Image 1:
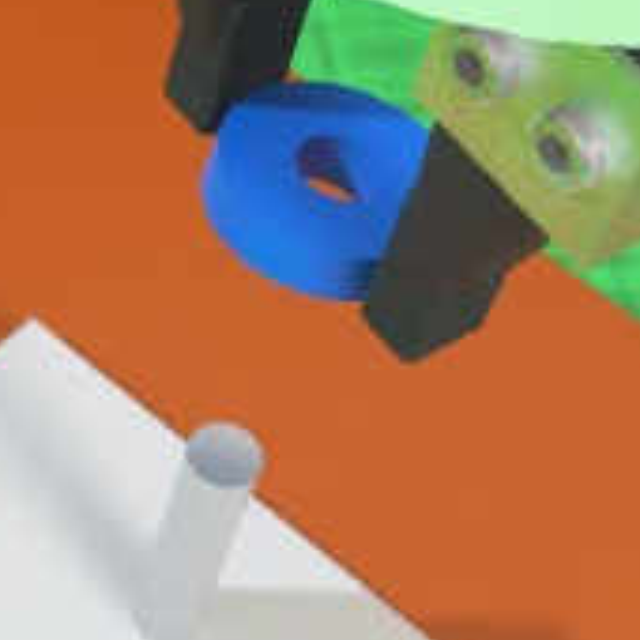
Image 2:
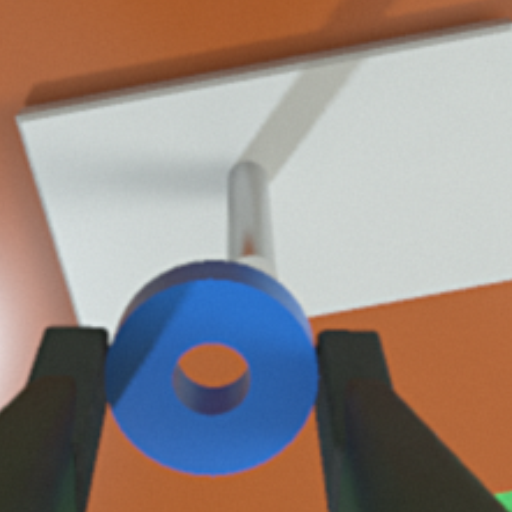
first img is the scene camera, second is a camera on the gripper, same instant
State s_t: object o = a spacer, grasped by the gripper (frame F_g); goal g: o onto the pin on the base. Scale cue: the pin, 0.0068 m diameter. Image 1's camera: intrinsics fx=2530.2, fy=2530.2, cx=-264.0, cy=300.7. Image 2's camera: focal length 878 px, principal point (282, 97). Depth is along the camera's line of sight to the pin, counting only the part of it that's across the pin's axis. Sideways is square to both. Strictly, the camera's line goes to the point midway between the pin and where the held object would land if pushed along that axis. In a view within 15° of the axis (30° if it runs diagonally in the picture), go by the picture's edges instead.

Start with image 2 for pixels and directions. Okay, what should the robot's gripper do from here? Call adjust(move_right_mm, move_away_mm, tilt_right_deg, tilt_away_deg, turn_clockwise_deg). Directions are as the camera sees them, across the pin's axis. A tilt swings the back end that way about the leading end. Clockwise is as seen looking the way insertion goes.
adjust(4.3, 7.3, 1, 9, 0)
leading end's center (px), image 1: (318, 211)
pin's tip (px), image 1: (224, 455)
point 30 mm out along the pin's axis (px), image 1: (296, 253)
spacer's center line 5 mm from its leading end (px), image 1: (338, 169)
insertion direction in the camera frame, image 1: [-0.03, 0.58, 0.82]
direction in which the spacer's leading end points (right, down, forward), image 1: [-0.14, 0.65, 0.75]
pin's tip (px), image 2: (251, 279)
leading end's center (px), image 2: (214, 352)
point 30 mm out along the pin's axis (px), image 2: (258, 442)
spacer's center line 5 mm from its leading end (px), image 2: (211, 378)
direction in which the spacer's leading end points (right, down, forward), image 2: [-0.03, -0.19, 0.98]
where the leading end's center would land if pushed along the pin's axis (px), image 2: (217, 229)
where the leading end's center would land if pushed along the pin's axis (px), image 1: (256, 383)
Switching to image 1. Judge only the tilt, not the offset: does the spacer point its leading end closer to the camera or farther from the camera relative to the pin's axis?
closer
